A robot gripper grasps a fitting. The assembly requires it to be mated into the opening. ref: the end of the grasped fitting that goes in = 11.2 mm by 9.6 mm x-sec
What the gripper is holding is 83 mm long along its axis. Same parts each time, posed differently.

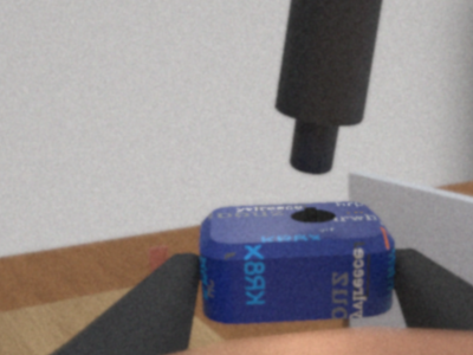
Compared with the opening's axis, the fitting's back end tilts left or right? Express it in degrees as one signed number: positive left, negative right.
-8
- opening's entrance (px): (313, 216)

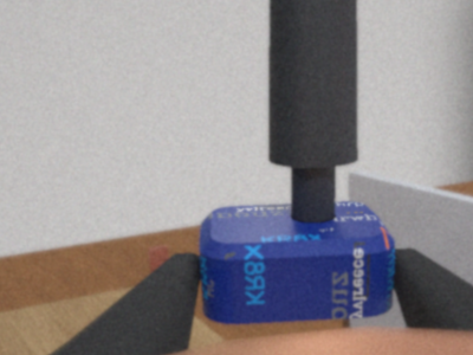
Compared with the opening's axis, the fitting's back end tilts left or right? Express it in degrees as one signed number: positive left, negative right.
0
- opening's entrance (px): (313, 216)

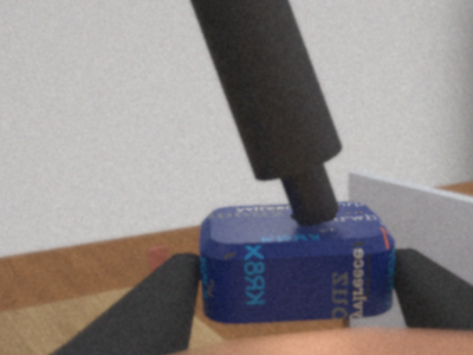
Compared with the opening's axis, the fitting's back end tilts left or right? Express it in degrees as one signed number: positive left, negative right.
19
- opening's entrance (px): (313, 216)

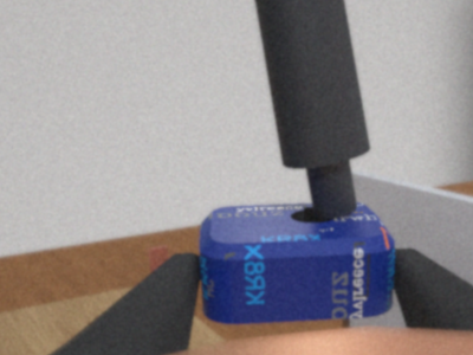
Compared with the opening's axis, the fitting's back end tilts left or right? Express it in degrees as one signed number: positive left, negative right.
10
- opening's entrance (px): (313, 216)

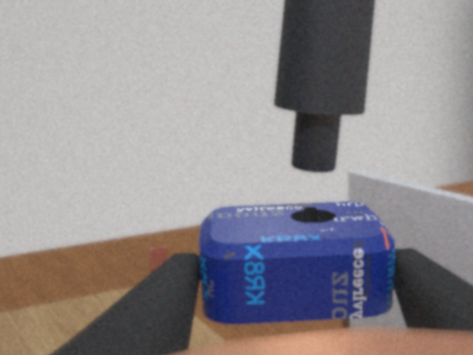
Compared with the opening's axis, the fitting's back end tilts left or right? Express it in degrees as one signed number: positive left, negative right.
-6
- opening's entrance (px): (313, 216)

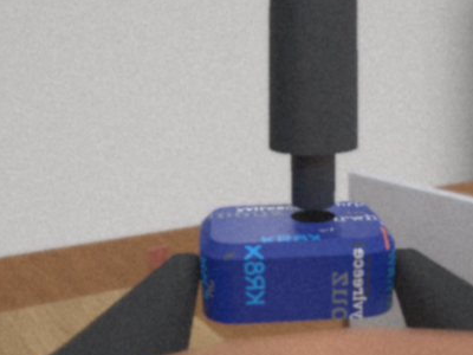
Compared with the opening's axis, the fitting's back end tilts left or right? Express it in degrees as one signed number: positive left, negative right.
0
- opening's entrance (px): (313, 216)

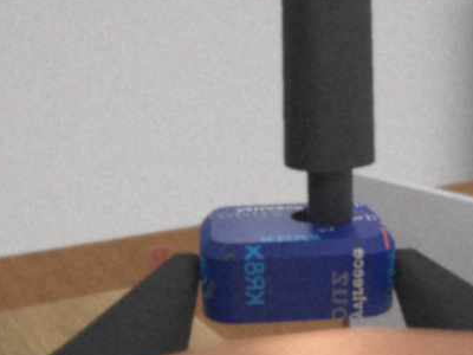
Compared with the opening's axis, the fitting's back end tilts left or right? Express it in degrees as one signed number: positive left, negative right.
1
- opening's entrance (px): (313, 216)

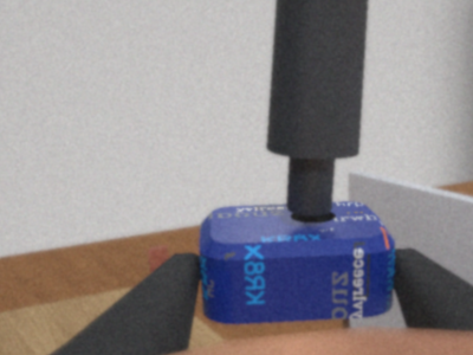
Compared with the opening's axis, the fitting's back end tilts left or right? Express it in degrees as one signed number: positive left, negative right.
-4
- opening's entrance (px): (313, 216)
